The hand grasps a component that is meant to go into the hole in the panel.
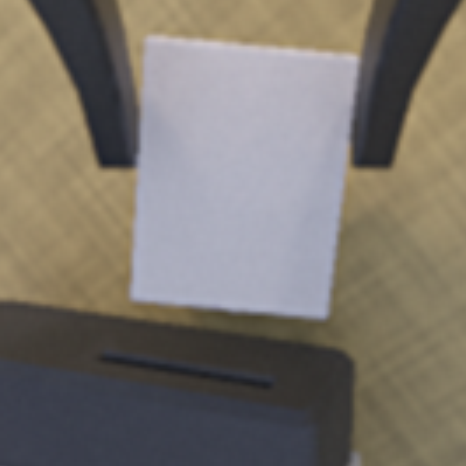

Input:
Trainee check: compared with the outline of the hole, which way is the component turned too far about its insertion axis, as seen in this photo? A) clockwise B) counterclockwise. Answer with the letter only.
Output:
B
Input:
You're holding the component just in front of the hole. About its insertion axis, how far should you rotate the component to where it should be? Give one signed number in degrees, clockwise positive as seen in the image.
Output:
+18°
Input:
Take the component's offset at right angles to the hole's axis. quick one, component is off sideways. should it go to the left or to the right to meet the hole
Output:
to the left
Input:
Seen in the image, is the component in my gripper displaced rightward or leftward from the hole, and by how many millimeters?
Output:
Rightward, 6 mm
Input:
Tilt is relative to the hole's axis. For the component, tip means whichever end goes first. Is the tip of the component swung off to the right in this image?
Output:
No.
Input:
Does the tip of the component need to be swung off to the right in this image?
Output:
Yes.
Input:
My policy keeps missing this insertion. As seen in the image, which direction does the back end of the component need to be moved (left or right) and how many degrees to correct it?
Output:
Left, 5 degrees
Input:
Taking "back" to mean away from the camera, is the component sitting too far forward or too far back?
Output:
too far forward
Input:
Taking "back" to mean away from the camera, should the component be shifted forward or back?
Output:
back
